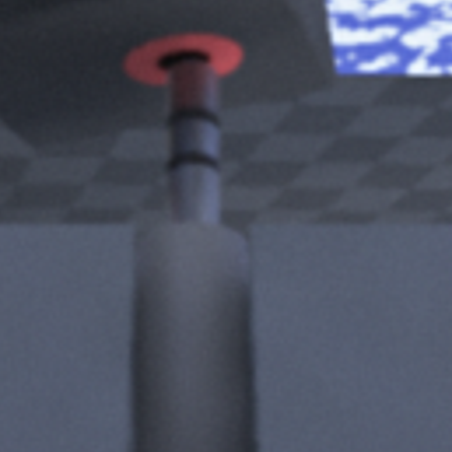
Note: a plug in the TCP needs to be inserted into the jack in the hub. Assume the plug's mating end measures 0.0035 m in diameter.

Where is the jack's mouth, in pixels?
[183, 60]

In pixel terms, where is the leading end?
[192, 69]

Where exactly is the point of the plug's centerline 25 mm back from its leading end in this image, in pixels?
[192, 405]

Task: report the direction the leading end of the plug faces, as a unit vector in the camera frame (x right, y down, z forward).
[0.00, -0.88, 0.48]

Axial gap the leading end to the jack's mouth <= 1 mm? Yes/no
Yes

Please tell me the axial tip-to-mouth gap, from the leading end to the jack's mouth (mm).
0 mm

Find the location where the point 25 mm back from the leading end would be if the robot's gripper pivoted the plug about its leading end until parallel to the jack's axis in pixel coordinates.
[232, 428]

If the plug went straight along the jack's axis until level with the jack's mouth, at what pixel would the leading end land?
[192, 63]

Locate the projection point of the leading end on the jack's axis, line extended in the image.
[183, 65]

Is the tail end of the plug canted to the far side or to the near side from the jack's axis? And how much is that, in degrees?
Near side, 12 degrees

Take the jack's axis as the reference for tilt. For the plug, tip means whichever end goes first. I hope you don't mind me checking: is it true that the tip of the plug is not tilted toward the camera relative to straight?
Yes

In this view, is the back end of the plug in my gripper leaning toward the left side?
Yes

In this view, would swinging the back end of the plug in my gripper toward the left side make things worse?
Yes

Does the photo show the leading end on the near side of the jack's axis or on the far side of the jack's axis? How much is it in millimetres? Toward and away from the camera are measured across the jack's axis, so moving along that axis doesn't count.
Far side, 1 mm

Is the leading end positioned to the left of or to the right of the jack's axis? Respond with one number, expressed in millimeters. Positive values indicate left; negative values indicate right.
-1
